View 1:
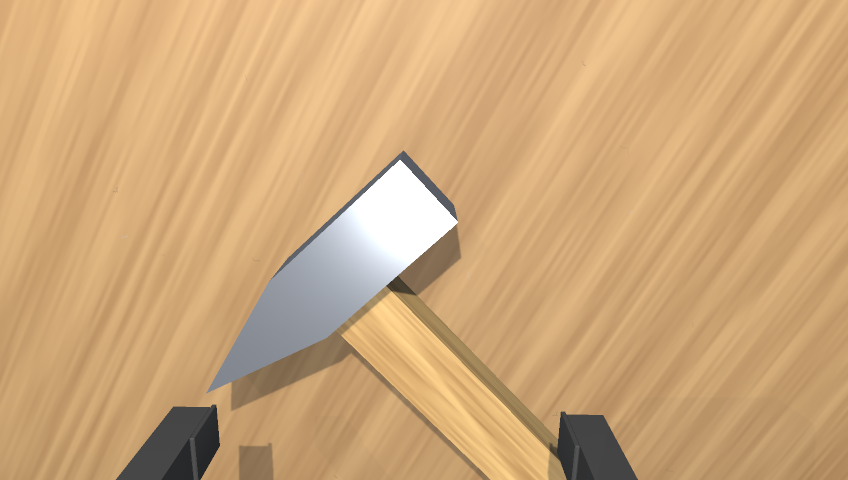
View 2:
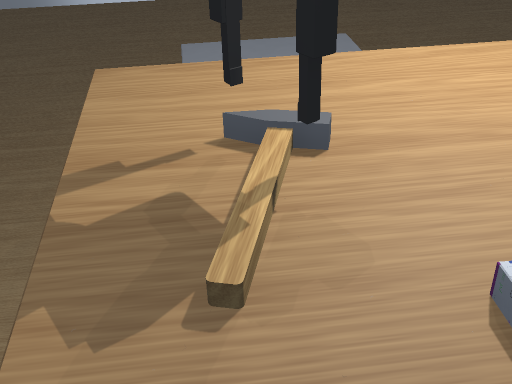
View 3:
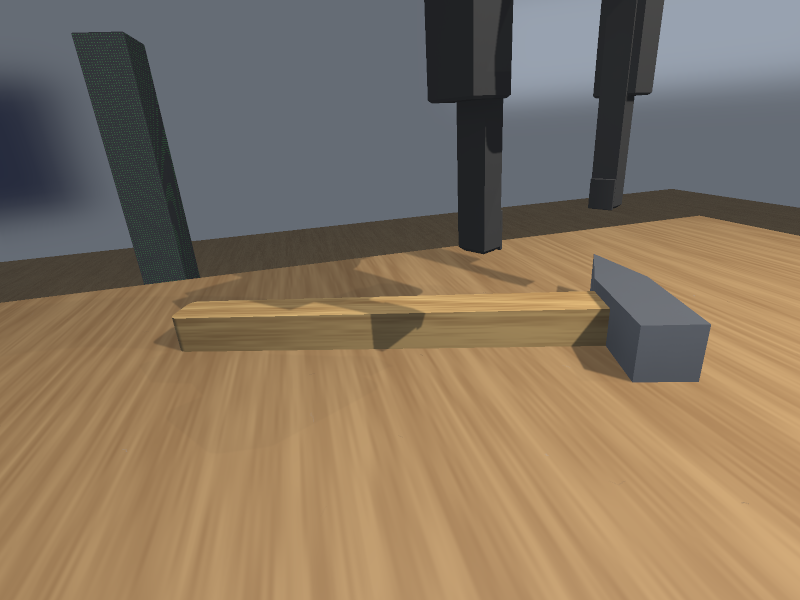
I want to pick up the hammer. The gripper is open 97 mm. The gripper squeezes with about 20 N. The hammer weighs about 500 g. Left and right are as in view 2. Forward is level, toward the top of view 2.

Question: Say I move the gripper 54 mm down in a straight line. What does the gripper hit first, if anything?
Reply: The hammer
